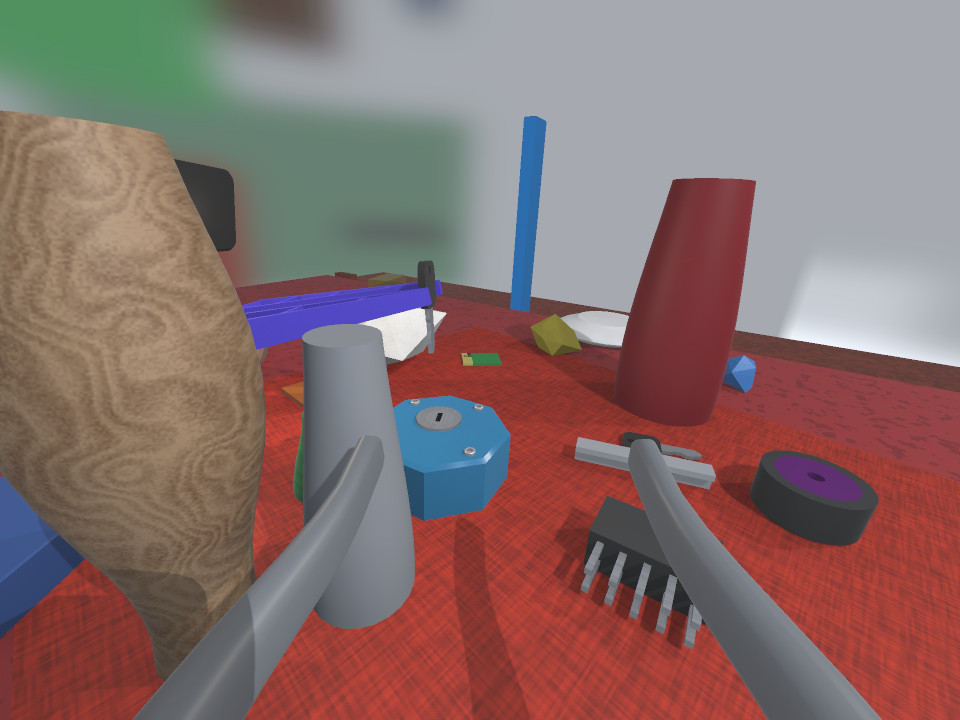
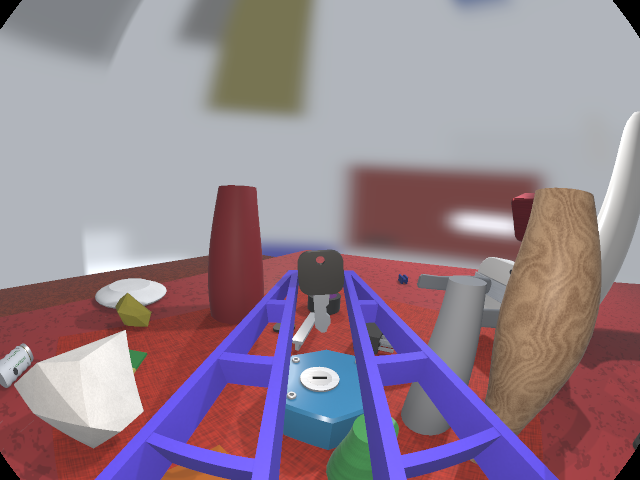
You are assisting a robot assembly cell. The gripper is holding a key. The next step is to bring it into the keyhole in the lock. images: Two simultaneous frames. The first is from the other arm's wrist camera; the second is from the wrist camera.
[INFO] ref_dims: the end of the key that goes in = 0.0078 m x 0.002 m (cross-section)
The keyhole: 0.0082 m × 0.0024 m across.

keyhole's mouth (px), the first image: [439, 417]
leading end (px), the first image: [431, 352]
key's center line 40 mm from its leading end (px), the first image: [425, 261]
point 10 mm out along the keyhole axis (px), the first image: [439, 398]
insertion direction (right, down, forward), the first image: [-0.04, 0.93, 0.37]
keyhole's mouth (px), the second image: [319, 377]
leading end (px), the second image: [323, 331]
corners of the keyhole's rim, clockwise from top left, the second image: [312, 376], [327, 376], [327, 379], [312, 378]
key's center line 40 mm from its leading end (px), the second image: [319, 251]
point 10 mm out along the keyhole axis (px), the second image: [320, 364]
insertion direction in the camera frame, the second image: [-0.05, 0.99, 0.11]
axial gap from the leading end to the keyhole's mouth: 33.0 mm
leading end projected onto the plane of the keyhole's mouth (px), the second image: [319, 381]
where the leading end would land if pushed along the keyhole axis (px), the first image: [431, 416]
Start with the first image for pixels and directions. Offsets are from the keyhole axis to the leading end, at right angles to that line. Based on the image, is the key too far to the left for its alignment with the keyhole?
Yes
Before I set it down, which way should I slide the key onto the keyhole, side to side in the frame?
Right
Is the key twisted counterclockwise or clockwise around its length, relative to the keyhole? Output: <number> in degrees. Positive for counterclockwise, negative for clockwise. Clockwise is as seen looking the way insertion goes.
0
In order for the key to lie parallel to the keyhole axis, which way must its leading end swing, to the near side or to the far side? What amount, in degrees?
far side, 7 degrees
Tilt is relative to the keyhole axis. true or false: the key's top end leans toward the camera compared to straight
false
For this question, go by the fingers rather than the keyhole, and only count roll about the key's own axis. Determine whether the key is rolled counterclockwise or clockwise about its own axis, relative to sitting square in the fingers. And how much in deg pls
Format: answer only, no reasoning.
0 degrees
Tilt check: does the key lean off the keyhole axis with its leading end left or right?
right
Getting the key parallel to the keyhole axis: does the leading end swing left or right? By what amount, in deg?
left, 3 degrees
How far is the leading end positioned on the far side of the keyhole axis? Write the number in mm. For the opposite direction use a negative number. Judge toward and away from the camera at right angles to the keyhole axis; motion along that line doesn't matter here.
0.8
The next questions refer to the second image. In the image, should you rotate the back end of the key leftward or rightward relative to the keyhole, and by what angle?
Rightward, 6°
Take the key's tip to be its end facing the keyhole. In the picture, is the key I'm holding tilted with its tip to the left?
No
